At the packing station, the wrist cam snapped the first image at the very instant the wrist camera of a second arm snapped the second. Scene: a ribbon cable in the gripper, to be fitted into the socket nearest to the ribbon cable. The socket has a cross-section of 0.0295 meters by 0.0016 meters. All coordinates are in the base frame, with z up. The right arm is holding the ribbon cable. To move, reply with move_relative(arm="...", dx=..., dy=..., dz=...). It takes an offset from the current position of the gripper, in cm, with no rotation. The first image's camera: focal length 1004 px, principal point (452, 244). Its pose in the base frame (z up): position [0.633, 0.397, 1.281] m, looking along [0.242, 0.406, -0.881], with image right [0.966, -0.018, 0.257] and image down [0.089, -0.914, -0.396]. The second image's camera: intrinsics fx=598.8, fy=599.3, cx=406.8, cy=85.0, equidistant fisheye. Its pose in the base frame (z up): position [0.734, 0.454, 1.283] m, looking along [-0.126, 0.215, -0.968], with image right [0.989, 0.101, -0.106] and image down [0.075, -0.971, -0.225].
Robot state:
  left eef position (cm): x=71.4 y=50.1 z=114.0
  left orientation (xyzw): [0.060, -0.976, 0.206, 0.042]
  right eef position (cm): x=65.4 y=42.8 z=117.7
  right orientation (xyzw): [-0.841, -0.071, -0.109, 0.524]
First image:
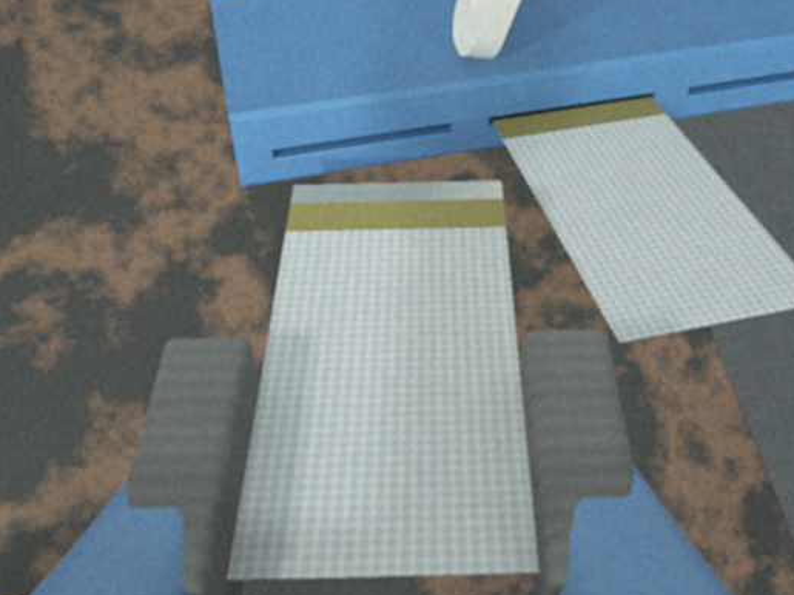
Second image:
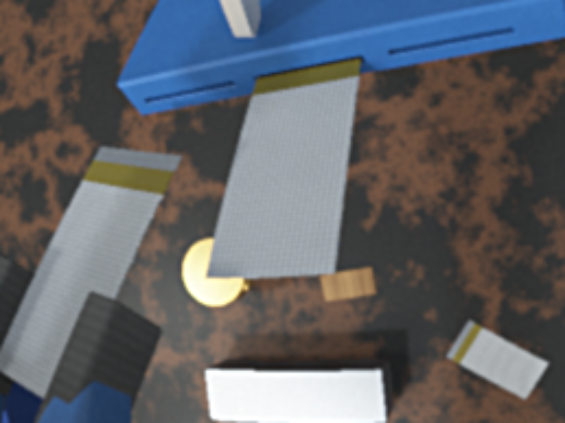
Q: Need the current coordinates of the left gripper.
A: x=71.4 y=50.1 z=114.0

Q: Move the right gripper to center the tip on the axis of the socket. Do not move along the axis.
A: move_relative(arm="right", dx=0.2, dy=-0.4, dz=-0.8)

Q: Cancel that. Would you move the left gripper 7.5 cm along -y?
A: move_relative(arm="left", dx=0.0, dy=-7.5, dz=0.0)

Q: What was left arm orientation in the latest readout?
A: [0.060, -0.976, 0.206, 0.042]
